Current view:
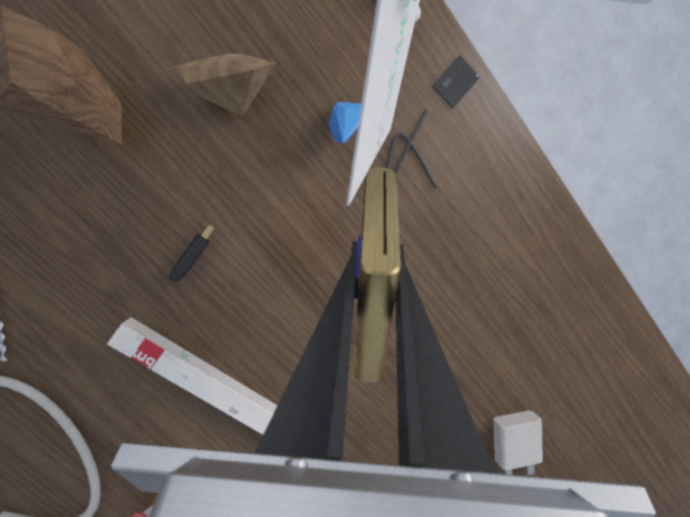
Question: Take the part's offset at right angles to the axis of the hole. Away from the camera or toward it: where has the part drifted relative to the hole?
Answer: Away from it
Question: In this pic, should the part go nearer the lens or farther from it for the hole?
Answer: Nearer
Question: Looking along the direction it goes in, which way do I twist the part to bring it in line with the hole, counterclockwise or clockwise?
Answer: Twist it 15.4° counterclockwise.
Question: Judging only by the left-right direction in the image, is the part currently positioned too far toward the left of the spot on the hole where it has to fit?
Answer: Yes
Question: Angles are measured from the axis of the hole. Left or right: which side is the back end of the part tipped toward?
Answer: Right
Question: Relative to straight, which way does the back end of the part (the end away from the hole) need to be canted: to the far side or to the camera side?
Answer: Far side
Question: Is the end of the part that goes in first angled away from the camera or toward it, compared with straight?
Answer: away
